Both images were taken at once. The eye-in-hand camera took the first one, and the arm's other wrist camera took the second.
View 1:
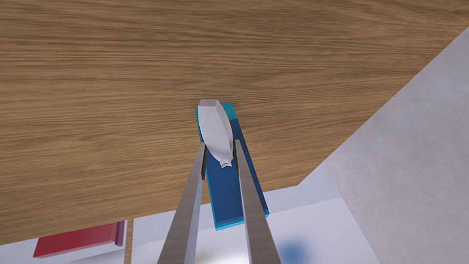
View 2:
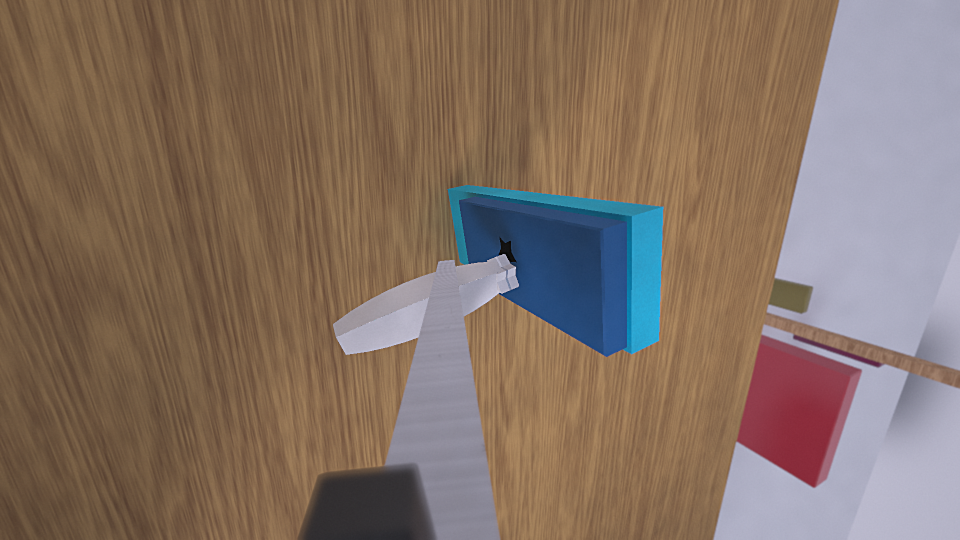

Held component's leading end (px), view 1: [226, 161]
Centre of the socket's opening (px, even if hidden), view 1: [229, 154]
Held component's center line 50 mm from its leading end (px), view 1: [216, 129]
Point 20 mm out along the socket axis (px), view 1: [229, 144]
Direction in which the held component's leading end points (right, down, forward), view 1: [0.14, 0.63, 0.77]
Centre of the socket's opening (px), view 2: [506, 252]
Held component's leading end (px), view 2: [510, 271]
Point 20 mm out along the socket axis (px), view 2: [469, 264]
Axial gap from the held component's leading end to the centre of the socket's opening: 4.2 mm
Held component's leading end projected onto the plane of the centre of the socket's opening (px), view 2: [518, 268]
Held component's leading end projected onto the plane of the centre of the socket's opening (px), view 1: [226, 163]
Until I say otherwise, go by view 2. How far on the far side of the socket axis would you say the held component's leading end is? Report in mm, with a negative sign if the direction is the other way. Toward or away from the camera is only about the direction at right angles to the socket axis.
-6.4
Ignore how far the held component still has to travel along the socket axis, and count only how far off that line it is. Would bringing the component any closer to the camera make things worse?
Yes
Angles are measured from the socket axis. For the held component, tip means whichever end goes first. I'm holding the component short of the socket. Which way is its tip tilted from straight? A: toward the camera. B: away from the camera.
A
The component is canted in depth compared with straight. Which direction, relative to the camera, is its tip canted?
Toward the camera
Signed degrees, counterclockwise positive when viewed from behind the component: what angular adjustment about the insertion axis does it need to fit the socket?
+23
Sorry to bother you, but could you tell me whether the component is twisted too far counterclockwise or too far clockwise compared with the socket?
Clockwise
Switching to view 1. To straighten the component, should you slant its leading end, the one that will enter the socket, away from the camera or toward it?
away
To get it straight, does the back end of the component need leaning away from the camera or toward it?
Toward the camera
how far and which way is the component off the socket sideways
4.0 mm left
